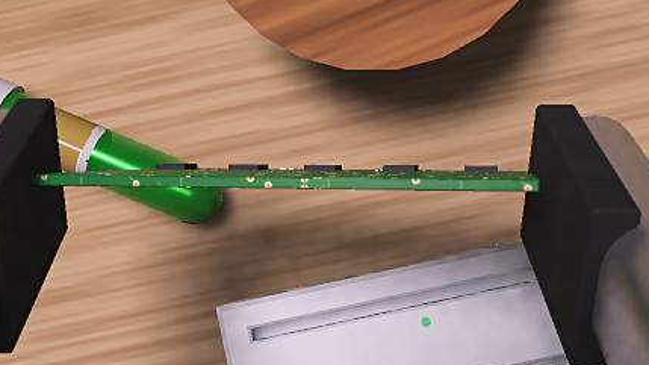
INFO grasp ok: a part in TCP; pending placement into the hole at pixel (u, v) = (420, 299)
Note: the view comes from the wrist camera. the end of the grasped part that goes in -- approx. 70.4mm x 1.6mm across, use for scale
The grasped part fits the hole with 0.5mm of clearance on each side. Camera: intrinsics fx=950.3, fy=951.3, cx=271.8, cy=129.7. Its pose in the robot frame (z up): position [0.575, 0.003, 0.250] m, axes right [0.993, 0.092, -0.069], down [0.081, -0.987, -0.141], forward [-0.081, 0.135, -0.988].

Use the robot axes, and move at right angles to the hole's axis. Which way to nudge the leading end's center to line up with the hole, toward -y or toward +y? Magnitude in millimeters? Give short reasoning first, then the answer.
Move to the right ≈ 16.3 mm, along [1.00, 0.09, 0.00]
Move toward the bottom of the picture ≈ 24.6 mm, along [0.09, -1.00, 0.00]
y: 16.3 × 0.09 + 24.6 × -1.0 = -23.1 mm
Final answer: 23.1 mm -y
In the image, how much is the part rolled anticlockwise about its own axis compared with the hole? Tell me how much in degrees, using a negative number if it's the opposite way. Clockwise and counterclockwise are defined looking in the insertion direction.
-13
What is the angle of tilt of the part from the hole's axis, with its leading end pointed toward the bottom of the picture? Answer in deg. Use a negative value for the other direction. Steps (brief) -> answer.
Leading end at (340, 173)
50 mm back along its center line: (282, 180)
If it were straight, that would be at (340, 139)
The difference has a component of 39.5 px toward the bottom of the picture
At about 6.93 px/mm, that's 39.5 / 6.93 = 5.7 mm
Its rear end leans asin(5.7 / 50) = 7° that way, so its leading end points toward the top of the picture
Final answer: -7
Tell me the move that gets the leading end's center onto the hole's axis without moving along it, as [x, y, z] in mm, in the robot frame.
[18.5, -23.0, 0.0]
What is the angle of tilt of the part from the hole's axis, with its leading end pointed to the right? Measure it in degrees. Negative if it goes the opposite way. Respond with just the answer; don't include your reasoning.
+10
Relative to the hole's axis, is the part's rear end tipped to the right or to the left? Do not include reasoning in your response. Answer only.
left
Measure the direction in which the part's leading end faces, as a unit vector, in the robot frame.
[0.16, 0.13, -0.98]
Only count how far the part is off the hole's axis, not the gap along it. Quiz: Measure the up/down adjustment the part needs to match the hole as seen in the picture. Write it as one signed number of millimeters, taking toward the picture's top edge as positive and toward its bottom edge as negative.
-24.6 mm
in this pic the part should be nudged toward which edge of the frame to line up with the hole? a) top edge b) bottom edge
b
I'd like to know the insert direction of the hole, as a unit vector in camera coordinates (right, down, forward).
[0.07, 0.14, 0.99]
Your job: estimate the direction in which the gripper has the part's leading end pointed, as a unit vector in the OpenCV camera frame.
[0.23, 0.02, 0.97]
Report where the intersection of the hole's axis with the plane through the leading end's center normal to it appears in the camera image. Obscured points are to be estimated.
(427, 301)
